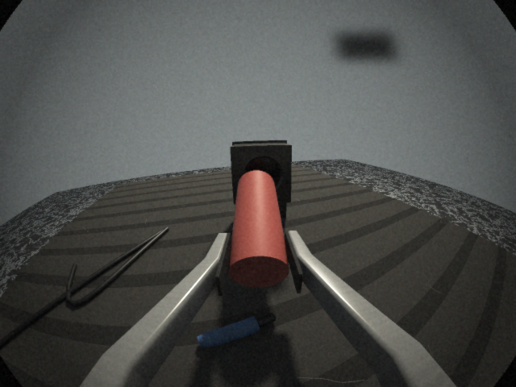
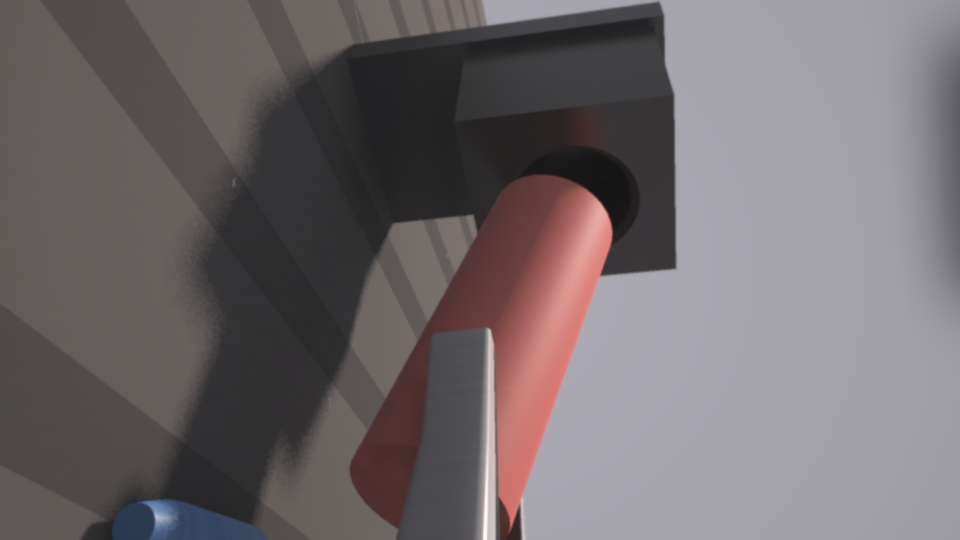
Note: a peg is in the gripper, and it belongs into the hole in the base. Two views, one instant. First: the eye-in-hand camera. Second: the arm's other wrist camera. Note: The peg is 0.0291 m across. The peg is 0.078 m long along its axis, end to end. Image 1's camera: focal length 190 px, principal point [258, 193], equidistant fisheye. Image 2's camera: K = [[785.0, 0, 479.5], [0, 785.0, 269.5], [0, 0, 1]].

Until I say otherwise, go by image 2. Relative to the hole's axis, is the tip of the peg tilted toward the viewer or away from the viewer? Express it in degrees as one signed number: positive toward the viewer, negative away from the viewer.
1
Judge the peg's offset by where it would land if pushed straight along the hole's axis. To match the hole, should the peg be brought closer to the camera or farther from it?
Farther
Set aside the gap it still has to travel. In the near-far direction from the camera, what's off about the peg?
It's too near the camera.
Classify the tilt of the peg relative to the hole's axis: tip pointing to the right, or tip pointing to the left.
Right
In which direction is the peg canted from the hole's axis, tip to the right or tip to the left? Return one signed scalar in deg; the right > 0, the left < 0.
16
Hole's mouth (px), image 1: [263, 175]
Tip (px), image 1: [256, 186]
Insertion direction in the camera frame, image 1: [-0.02, -0.30, 0.95]
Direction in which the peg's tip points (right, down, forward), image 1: [-0.02, -0.56, 0.83]
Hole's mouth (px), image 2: [571, 204]
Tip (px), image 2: [551, 226]
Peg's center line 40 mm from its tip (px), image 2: [498, 343]
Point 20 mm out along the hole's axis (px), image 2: [575, 251]
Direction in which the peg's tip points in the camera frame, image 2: [0.33, -0.63, 0.70]
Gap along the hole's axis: 17.9 mm
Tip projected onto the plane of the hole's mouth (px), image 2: [550, 185]
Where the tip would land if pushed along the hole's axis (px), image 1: [256, 181]
